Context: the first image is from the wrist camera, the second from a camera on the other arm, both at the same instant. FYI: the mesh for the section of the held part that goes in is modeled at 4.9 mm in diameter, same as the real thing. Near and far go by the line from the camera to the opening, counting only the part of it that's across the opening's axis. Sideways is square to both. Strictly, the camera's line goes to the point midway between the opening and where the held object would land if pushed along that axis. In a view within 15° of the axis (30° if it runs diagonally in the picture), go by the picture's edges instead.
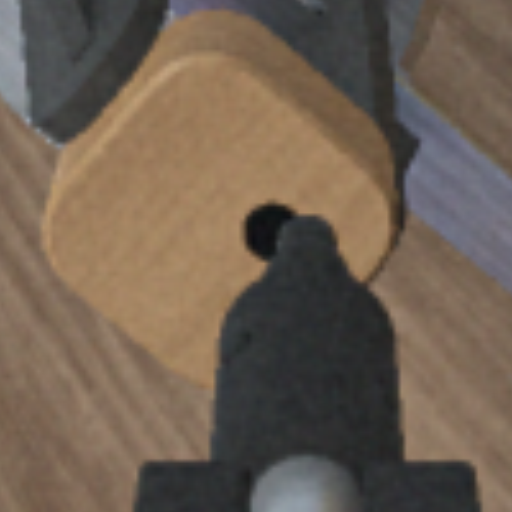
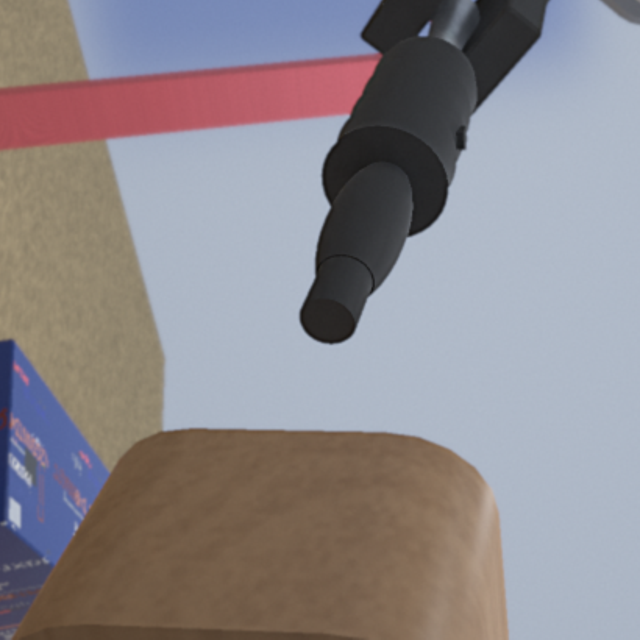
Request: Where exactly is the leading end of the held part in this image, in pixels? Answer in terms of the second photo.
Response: (327, 321)

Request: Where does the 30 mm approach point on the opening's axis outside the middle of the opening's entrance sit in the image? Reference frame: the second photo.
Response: (356, 294)

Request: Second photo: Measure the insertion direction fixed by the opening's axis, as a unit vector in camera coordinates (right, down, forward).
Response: [-0.08, 0.50, -0.86]

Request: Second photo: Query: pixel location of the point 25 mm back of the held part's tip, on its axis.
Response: (386, 180)

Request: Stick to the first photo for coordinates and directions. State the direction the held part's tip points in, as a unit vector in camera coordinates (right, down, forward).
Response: [0.00, -0.45, 0.89]

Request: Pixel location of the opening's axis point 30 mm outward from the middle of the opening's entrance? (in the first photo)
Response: (268, 358)

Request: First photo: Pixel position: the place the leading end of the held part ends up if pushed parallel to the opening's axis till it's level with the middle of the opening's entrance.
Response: (307, 176)

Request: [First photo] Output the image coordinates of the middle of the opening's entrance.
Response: (273, 232)

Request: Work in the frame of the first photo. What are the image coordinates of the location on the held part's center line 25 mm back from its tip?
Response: (307, 354)

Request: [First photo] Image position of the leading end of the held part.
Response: (307, 241)

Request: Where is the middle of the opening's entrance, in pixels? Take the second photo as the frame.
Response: (262, 533)

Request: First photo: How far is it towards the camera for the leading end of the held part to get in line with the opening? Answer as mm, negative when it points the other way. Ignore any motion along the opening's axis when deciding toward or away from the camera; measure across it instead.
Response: -5.3

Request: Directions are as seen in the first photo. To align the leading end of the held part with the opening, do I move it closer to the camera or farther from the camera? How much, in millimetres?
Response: 5.3 mm farther

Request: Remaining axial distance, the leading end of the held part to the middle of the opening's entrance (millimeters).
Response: 17.3 mm

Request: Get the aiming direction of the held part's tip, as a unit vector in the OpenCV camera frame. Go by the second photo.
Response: [-0.08, 0.50, -0.86]

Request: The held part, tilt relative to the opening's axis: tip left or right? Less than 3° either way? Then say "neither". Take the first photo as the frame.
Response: neither

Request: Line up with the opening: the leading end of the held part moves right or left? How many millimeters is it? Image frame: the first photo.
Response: 2.9 mm left

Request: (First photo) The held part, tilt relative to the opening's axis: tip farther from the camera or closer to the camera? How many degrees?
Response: 0°

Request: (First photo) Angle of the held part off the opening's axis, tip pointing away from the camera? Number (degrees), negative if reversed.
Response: 0

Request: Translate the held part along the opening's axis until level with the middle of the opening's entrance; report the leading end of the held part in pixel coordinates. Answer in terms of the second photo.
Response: (264, 471)
